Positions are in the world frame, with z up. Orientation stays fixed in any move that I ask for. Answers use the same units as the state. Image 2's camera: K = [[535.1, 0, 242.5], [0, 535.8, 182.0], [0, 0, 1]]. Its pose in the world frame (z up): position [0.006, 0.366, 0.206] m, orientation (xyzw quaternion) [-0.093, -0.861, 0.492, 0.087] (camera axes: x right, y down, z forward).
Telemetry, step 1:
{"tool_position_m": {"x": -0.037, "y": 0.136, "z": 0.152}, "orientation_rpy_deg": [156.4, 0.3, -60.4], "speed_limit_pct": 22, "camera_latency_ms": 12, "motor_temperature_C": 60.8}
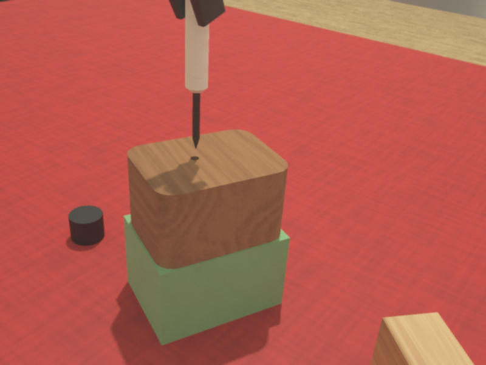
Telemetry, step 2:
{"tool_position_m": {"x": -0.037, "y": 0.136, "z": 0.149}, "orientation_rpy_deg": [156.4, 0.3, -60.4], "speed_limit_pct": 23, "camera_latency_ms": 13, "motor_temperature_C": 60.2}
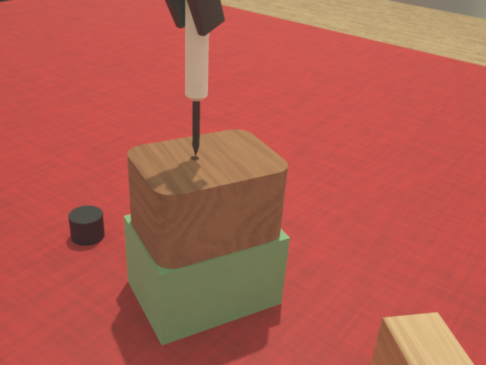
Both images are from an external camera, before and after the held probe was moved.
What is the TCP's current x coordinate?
-0.037
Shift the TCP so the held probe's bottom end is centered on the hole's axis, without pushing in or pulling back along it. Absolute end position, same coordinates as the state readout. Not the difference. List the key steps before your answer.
Now at {"x": -0.037, "y": 0.136, "z": 0.149}
Move by {"x": 0.001, "y": 0.003, "z": 0.000}
x: -0.037 + 0.001 = -0.036
y: 0.136 + 0.003 = 0.139
z: 0.149 + 0.000 = 0.149
So: {"x": -0.036, "y": 0.139, "z": 0.149}
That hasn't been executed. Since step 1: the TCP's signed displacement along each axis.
{"x": 0.000, "y": 0.000, "z": -0.003}
